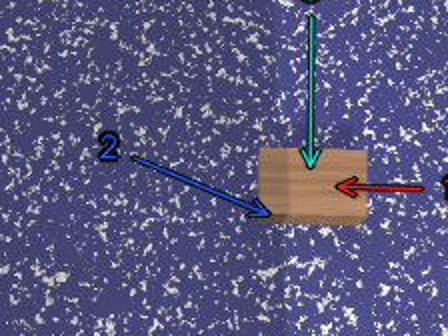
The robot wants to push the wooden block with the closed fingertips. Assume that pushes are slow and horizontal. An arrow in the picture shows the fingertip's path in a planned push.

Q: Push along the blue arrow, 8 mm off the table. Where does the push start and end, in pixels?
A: From (133, 157) to (267, 213)

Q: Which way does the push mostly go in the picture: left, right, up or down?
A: right

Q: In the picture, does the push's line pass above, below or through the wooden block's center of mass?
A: Below it

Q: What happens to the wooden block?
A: It slides, and turns counterclockwise by about 20° (seen from above).
